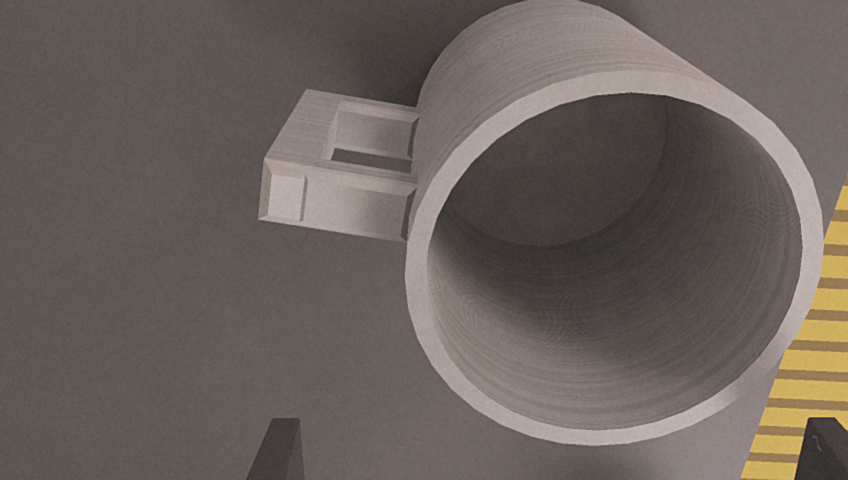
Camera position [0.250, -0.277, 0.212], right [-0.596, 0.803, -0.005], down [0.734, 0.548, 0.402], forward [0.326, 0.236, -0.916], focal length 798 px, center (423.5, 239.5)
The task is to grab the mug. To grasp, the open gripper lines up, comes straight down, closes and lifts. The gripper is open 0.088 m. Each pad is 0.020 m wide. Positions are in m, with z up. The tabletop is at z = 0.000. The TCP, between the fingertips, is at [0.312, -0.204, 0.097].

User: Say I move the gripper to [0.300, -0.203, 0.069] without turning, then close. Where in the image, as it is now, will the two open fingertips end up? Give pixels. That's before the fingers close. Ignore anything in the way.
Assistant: [356, 337] and [783, 336]

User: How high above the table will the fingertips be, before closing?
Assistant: 0.069 m

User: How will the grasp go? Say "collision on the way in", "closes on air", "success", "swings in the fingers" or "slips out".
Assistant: success
